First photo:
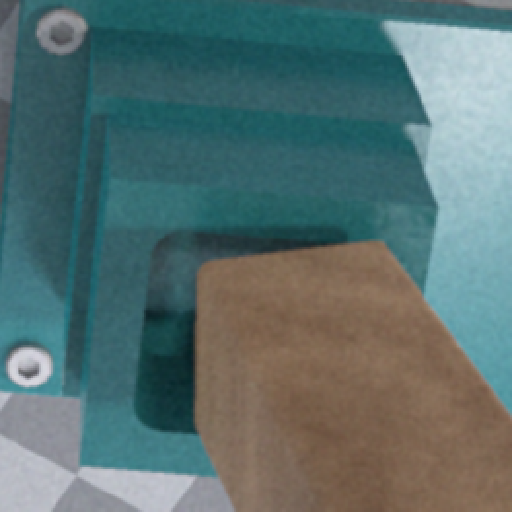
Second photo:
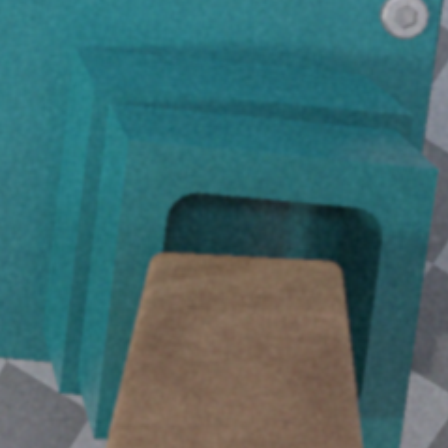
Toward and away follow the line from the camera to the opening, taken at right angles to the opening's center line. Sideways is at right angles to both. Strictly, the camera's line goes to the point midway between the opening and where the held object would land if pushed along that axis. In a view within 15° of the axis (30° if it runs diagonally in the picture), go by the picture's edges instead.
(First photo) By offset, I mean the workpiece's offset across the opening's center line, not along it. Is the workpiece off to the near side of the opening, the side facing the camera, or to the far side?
near
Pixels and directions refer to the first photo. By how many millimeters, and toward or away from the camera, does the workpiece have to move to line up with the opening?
2.6 mm away from the camera.
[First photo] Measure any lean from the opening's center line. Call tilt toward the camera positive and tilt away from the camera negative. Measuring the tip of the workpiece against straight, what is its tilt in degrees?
+4°
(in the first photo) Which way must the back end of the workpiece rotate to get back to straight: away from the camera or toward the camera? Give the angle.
Toward the camera, 4°
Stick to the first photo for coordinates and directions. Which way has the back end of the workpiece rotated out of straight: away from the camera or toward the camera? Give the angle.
Away from the camera, 4°
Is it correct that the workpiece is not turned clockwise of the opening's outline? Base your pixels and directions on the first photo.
Yes
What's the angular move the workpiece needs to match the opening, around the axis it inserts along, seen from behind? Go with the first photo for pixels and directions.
6 degrees clockwise
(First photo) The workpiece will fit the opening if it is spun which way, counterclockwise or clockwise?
clockwise
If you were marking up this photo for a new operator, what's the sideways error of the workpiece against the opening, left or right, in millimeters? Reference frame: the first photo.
Right, 3.6 mm
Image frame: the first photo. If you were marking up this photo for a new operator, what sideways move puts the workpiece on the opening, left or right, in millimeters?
Left, 3.6 mm
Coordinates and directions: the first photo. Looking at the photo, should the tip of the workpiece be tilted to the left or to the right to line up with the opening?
To the right.
